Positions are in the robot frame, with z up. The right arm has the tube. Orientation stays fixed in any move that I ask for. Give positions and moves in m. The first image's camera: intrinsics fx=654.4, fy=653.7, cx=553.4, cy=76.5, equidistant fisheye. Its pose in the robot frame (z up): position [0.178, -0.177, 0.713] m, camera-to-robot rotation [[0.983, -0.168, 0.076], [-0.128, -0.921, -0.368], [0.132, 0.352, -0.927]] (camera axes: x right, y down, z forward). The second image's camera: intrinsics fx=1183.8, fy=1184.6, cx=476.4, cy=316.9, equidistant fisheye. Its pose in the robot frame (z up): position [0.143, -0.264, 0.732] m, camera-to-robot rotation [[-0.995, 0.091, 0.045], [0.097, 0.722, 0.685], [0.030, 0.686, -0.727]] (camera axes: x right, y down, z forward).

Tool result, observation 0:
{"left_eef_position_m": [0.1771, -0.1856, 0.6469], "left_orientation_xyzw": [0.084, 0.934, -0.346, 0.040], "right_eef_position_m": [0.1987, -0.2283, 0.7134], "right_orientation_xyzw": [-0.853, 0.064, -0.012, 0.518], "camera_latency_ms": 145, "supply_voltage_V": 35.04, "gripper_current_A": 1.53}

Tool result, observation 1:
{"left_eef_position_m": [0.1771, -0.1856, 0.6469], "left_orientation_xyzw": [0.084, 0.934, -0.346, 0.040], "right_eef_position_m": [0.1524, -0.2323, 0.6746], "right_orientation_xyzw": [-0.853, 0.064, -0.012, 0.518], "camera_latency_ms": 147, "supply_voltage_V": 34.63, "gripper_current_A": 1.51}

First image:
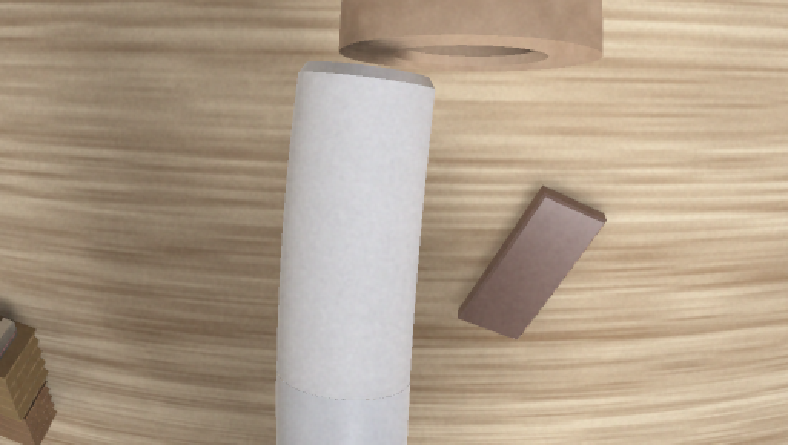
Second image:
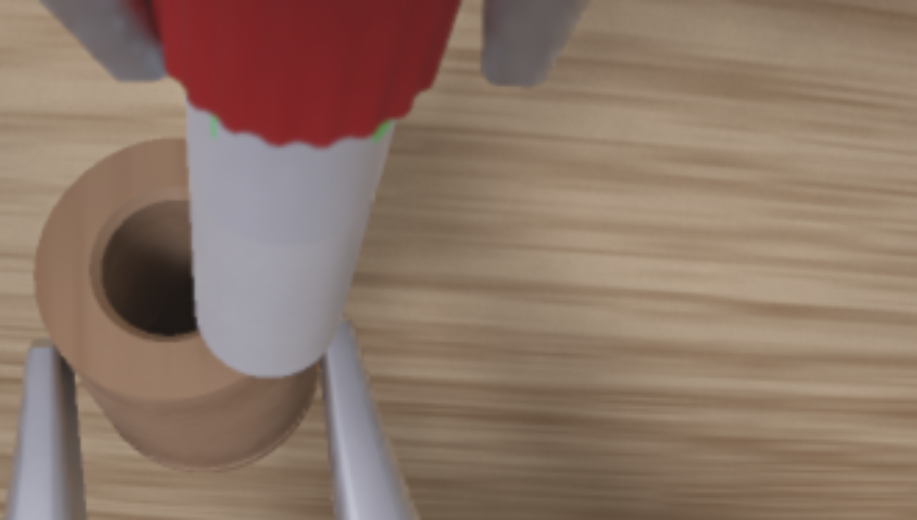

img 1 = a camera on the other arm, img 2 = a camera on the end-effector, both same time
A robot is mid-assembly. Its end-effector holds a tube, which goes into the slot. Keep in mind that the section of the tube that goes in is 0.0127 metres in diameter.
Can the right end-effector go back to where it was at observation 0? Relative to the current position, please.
[0.0463, 0.0040, 0.0388]
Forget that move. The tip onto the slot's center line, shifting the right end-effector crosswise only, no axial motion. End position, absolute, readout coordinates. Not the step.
[0.1613, -0.2364, 0.6700]
